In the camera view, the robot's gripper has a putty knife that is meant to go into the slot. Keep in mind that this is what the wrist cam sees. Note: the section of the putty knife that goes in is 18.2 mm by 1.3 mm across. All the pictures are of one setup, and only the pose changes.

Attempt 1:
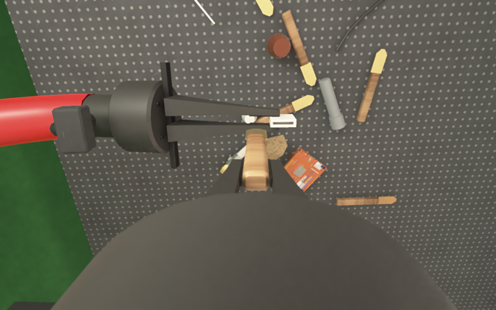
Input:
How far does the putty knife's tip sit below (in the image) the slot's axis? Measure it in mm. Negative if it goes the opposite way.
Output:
+5
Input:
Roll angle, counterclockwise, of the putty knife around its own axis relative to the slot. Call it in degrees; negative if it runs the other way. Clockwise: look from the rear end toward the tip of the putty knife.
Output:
-1
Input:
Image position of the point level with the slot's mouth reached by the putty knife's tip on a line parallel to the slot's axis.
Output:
[256, 128]

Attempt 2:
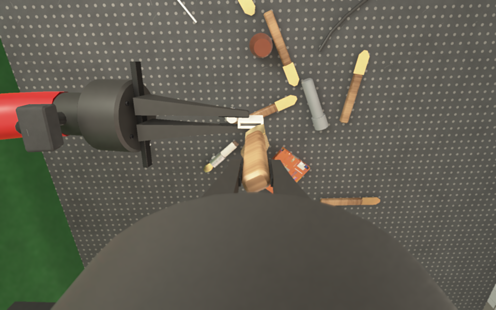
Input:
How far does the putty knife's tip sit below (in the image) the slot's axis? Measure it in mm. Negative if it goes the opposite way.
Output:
+1
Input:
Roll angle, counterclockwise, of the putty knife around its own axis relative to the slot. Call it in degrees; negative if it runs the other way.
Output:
+27
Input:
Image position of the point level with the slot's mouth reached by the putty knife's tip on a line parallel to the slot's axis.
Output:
[254, 126]

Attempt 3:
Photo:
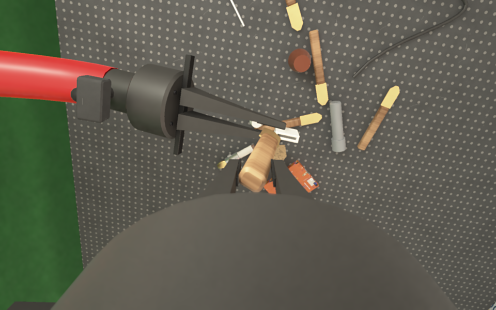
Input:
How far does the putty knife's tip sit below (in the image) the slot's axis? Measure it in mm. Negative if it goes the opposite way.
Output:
-10
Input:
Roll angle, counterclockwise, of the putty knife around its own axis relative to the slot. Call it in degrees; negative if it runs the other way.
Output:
-19
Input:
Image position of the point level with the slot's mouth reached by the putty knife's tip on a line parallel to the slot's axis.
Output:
[273, 127]

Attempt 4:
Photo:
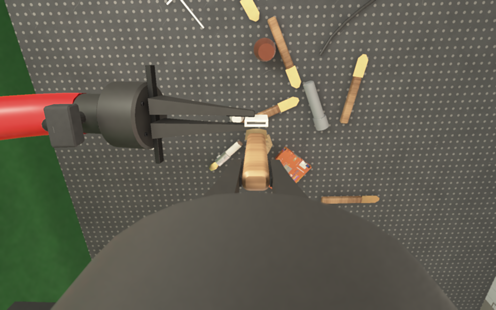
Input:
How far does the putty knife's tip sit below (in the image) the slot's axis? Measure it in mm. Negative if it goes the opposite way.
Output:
0
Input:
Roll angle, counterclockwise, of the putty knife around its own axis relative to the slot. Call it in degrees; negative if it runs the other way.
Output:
0
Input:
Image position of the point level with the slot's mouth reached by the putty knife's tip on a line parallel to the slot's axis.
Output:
[256, 123]

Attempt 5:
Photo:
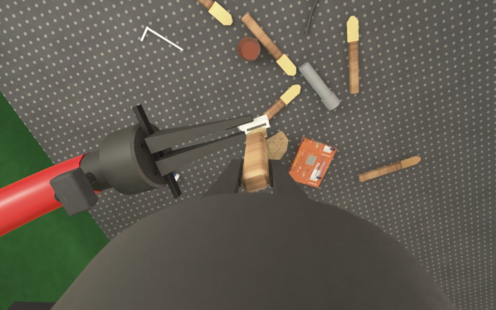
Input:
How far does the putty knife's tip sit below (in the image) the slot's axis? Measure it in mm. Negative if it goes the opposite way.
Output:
0
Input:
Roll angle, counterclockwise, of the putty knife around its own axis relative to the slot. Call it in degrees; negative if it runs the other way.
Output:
0
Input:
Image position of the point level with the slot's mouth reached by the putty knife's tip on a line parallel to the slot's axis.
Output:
[256, 127]

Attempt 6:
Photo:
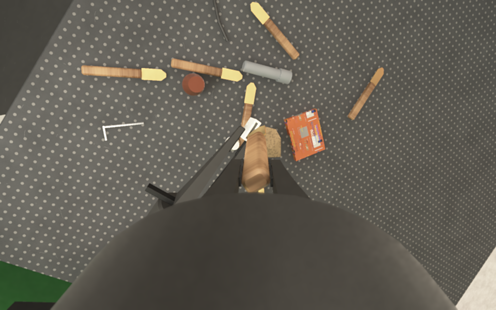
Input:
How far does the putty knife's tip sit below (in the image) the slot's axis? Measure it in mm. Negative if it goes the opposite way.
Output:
-5
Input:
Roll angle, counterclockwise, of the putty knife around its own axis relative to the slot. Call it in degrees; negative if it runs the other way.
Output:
-23
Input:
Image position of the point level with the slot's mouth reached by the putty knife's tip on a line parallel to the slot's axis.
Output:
[251, 126]
